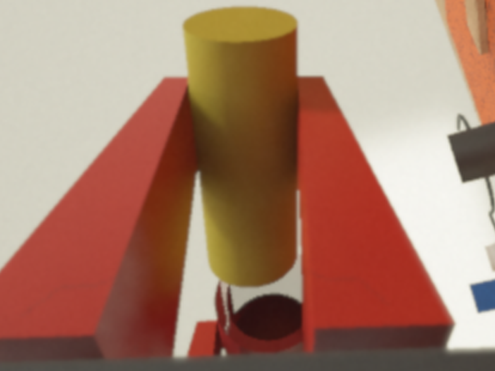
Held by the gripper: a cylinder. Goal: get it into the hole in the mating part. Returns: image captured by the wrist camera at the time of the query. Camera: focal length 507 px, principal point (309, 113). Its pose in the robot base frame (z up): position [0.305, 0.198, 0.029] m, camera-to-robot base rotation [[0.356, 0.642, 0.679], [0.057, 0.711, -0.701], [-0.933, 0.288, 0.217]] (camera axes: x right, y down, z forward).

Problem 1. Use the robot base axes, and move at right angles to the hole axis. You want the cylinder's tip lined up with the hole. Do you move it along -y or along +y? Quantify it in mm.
+y, 3.8 mm
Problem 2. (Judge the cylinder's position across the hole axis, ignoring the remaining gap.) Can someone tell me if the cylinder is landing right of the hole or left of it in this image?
It's landing left of it.
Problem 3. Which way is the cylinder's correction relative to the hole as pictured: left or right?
Right
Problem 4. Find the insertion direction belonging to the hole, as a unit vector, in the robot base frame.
[0.92, 0.00, 0.39]
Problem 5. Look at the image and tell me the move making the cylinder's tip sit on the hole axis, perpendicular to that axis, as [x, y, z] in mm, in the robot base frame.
[1.2, 3.8, -2.9]
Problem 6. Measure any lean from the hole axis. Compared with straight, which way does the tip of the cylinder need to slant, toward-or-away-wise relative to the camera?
Away from the camera
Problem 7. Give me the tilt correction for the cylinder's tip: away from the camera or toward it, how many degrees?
Away from the camera, 17.3°
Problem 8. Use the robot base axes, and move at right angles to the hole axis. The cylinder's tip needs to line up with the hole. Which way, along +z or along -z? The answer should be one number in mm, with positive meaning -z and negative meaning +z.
2.9
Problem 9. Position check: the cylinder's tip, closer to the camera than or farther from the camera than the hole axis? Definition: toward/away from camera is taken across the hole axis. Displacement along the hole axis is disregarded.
Farther
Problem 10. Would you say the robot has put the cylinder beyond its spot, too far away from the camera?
Yes
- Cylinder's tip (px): (253, 253)
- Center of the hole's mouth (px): (270, 295)
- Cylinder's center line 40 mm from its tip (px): (243, 69)
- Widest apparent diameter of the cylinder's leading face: 90 px
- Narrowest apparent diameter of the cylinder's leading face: 63 px
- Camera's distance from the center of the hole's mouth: 11.4 cm
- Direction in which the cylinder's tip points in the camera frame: [-0.01, 0.88, 0.47]
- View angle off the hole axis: 25.0°
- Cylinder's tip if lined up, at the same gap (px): (268, 270)
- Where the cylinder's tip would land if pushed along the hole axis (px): (255, 279)
